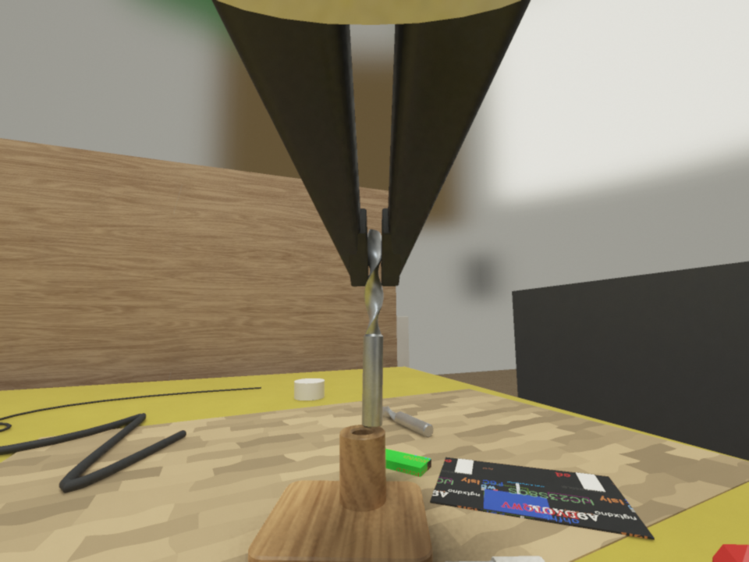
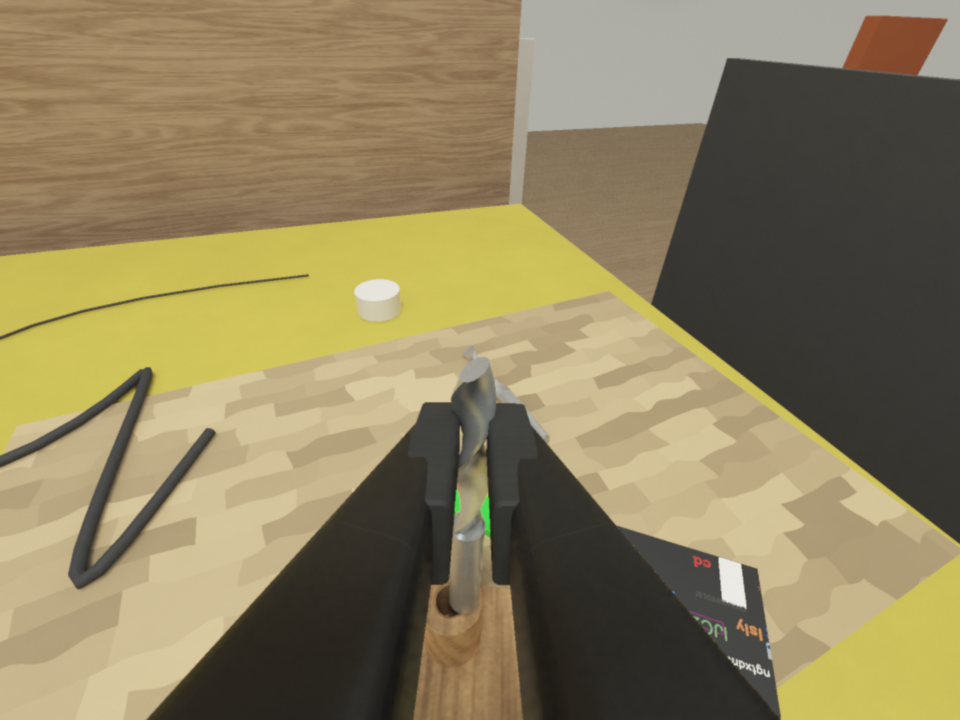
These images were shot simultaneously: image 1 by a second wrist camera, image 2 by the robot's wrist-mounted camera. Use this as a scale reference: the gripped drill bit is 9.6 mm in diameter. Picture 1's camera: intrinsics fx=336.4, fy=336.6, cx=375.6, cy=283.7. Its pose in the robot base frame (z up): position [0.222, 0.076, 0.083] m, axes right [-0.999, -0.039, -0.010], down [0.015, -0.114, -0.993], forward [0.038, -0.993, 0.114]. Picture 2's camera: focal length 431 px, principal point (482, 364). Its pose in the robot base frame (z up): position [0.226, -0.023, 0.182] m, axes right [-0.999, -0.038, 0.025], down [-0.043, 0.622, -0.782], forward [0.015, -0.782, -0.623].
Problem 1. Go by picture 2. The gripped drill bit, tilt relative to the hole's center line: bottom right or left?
Left
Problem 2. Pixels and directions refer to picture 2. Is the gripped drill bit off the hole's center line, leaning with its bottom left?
Yes
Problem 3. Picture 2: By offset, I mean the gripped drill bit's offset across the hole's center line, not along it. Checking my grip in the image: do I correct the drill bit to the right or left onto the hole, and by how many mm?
Left, 4.3 mm
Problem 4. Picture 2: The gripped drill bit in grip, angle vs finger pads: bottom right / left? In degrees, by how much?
Left, 1.3 degrees
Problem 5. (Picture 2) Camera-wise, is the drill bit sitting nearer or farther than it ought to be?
nearer
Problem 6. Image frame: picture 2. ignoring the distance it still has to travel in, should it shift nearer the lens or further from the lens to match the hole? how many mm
further from the lens, 1.3 mm
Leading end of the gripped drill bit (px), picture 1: (372, 426)
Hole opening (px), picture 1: (362, 431)
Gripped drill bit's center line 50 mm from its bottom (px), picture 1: (373, 316)
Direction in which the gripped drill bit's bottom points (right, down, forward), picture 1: [-0.01, 0.99, -0.16]
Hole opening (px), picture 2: (450, 599)
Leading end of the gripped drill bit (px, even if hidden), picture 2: (464, 599)
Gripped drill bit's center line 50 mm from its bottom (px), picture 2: (468, 503)
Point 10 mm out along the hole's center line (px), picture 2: (450, 585)
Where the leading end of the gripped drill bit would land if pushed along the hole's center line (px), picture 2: (464, 602)
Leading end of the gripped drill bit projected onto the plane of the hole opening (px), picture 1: (372, 431)
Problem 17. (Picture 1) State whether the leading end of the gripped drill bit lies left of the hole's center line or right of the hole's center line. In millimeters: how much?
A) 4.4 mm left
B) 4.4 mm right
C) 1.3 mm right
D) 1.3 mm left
B
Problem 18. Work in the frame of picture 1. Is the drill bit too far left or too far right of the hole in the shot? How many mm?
Right, 4.4 mm
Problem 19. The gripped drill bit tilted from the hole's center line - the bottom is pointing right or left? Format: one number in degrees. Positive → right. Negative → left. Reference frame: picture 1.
-1.4
